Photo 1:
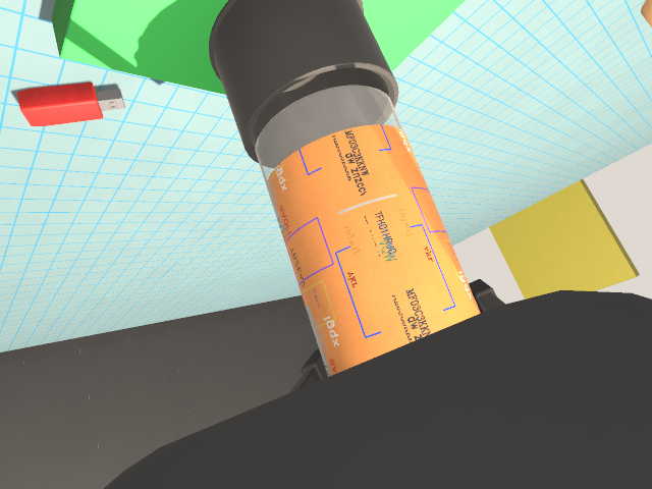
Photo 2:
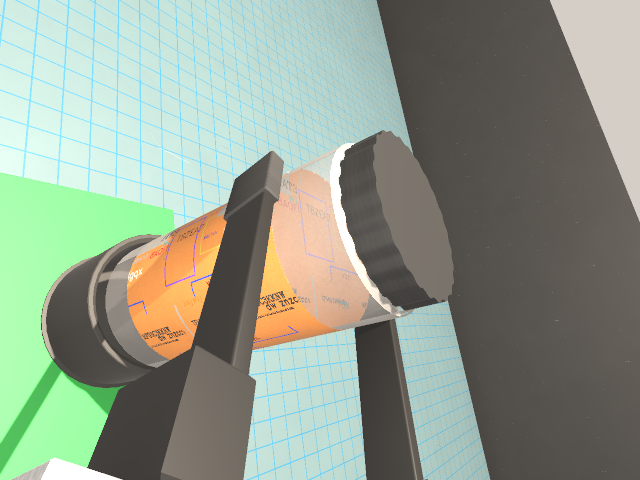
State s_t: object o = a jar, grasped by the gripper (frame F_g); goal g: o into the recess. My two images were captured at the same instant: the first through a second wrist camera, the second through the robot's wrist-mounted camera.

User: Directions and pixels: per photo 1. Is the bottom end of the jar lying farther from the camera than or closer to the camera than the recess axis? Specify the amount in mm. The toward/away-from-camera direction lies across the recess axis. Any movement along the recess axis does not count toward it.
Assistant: 2.9 mm closer

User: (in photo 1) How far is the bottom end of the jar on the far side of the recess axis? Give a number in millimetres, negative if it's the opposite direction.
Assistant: -2.9

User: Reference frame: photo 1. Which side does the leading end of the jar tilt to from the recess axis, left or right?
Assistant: Right

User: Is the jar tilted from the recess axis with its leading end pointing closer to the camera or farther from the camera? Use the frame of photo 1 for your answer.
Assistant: Closer
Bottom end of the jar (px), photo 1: (323, 129)
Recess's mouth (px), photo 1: (322, 125)
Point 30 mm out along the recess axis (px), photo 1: (345, 180)
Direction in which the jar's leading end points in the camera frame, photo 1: [-0.32, -0.92, 0.22]
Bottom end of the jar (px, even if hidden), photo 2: (165, 304)
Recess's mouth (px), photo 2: (162, 301)
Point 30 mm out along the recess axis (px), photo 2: (196, 288)
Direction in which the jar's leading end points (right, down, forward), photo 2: [-0.81, 0.30, 0.51]
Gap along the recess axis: 4.0 mm
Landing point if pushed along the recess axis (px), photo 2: (160, 306)
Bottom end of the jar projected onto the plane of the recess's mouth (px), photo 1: (320, 122)
